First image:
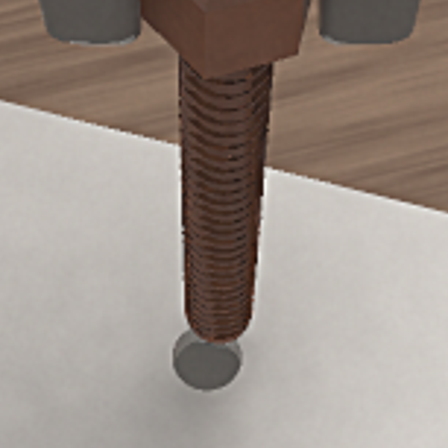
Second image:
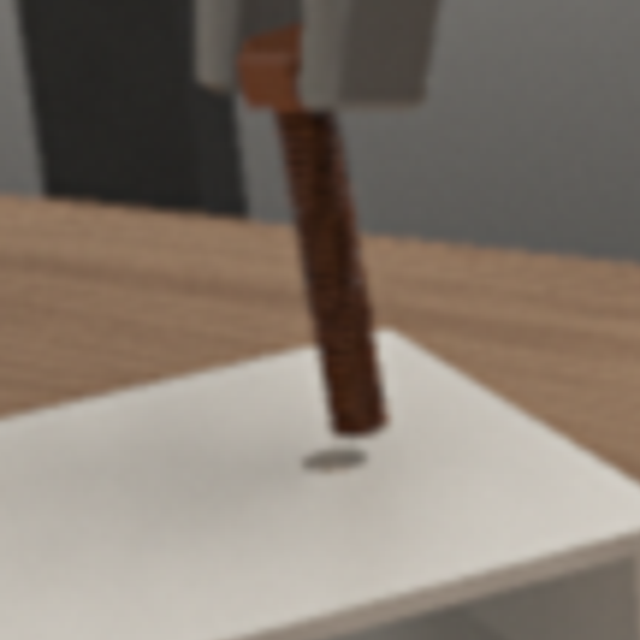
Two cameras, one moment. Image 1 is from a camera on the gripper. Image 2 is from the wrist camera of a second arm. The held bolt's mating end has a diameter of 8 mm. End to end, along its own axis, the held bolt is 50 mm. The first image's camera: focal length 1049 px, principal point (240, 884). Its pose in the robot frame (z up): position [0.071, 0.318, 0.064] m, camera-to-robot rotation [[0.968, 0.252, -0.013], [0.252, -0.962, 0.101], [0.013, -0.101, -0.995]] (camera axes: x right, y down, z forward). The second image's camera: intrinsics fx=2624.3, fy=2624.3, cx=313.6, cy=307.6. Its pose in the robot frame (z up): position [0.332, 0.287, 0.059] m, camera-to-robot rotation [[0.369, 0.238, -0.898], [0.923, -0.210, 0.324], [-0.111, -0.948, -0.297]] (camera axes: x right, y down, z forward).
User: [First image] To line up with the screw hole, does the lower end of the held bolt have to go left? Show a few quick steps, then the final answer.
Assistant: Bottom at (218, 312), screw hole at (206, 357)
Gap along the axis ≈ 3.6 mm
Pushed straight in, it lands at (218, 331)
Its miss has a component of 12.6 px right
Scale that way ≈ 8.4 px/mm
Offset = 12.6 / 8.4 = 1.5 mm
Final answer: Yes
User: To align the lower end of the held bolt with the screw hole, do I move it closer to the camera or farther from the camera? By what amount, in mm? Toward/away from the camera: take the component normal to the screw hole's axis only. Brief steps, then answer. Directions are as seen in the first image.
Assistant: The first image: bottom at (218, 312), screw hole at (206, 357)
The second image: bottom at (360, 427), screw hole at (335, 460)
Let g be the gap along the axis, d the offset away from the first image's camera, and s the offset to the right in the first image
s ≈ 1.5 mm
In the first image it looks 4.7 mm out along the axis: 0.54 g + 0.84 d - 0.01 s = 4.7
In the second image it looks 3.6 mm out along the axis: 0.94 g + 0.21 d - 0.29 s = 3.6
Solving: g = 3.5 mm, d = 3.3 mm
Final answer: Closer, 3.3 mm
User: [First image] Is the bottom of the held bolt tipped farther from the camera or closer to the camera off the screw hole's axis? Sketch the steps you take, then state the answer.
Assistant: Bottom at (218, 312)
30 mm back along its center line: (224, 118)
If it were straight, that would be at (216, 91)
The difference has a component of 26.0 px closer to the camera
At about 10.54 px/mm, that's 26.0 / 10.54 = 2.5 mm
Its back end leans asin(2.5 / 30) = 5° that way, so its bottom points farther from the camera
Final answer: Farther
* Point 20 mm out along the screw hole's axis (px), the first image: (203, 237)
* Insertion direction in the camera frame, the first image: [-0.01, 0.10, 0.99]
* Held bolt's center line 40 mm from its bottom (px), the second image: (306, 117)
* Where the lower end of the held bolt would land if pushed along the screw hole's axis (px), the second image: (363, 454)
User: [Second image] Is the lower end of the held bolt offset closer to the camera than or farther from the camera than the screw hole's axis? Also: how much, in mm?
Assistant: Farther, 0.7 mm
